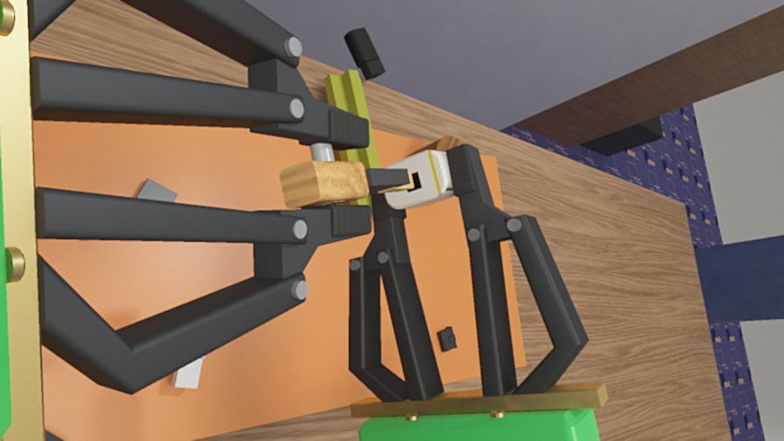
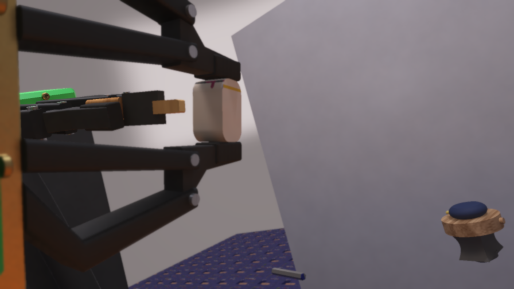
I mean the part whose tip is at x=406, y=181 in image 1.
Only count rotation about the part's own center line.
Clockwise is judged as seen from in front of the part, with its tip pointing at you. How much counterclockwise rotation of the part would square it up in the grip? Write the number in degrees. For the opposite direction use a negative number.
10
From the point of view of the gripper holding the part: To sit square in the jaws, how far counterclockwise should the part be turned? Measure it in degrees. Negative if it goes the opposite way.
-10
